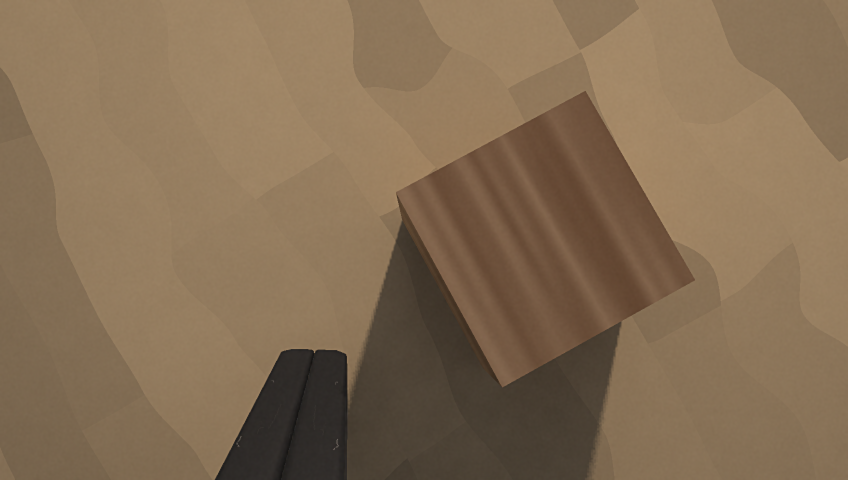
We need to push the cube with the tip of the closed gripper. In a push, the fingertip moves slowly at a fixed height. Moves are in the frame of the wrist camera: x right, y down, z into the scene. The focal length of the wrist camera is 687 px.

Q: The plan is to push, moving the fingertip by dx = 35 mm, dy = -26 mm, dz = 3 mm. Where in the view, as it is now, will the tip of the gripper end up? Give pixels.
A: (481, 233)

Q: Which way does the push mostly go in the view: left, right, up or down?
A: right

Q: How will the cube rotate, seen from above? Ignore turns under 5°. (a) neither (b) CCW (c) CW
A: c

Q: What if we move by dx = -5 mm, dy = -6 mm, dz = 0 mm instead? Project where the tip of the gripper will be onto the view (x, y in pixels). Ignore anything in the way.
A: (288, 327)

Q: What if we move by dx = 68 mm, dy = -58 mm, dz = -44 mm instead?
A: (737, 6)

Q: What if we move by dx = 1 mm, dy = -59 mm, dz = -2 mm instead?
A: (319, 69)
